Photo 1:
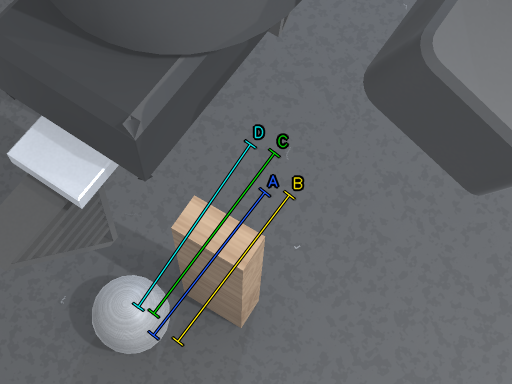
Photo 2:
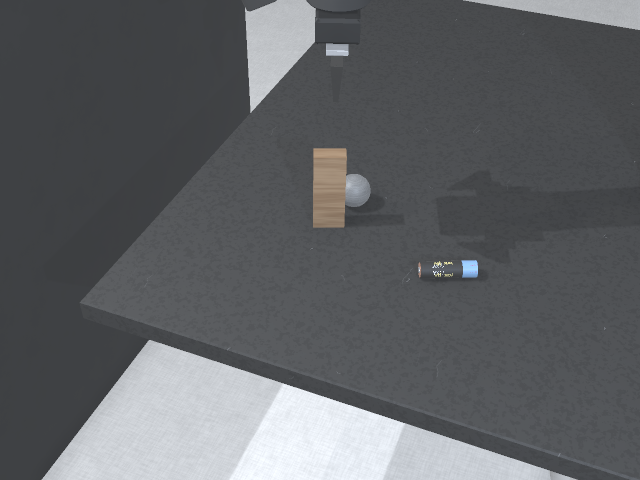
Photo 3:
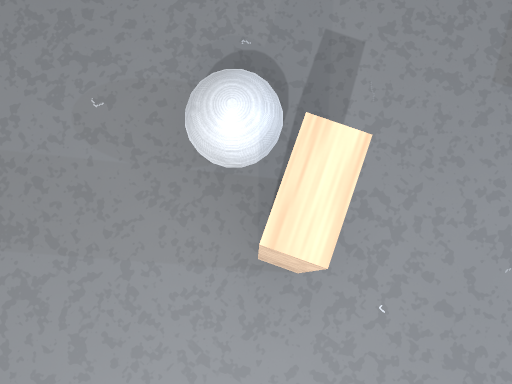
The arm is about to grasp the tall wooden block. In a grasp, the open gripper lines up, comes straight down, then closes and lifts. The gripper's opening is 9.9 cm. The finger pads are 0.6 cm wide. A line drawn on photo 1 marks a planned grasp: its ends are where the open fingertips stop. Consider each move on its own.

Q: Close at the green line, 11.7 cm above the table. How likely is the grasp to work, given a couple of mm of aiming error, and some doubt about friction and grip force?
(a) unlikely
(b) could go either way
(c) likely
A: a

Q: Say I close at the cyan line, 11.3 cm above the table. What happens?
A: The fingers miss it, and close on air.
